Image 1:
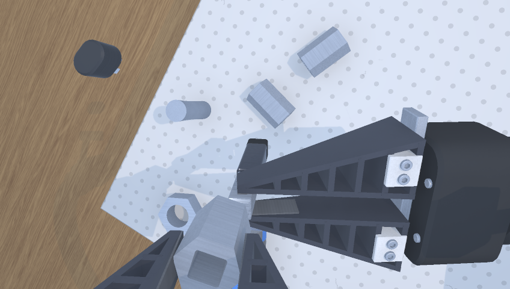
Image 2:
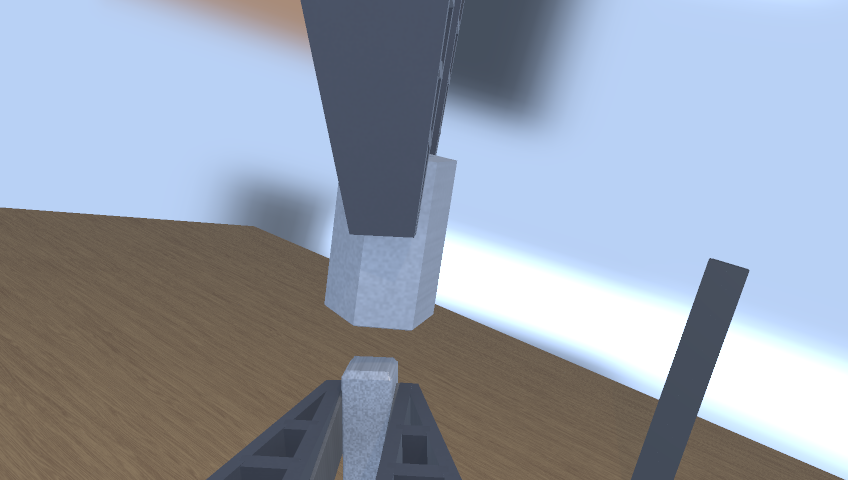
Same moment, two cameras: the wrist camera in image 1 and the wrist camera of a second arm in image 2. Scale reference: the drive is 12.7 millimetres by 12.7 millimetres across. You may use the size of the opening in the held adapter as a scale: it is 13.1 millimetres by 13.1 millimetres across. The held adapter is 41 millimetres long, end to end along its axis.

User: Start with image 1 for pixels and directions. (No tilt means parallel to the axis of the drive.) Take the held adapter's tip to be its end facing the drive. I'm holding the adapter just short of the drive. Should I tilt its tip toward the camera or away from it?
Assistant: Toward the camera.
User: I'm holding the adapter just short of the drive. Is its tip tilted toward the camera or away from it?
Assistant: Away from the camera.
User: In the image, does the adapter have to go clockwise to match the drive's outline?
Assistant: No.
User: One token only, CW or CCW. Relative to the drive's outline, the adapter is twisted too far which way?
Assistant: CW
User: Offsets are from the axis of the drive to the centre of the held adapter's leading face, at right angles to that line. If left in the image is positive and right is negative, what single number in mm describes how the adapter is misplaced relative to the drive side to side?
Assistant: +6 mm
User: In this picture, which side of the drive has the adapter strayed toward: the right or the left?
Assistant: It has strayed toward the left.
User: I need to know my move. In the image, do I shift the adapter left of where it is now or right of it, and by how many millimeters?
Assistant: Right of it, 6 mm
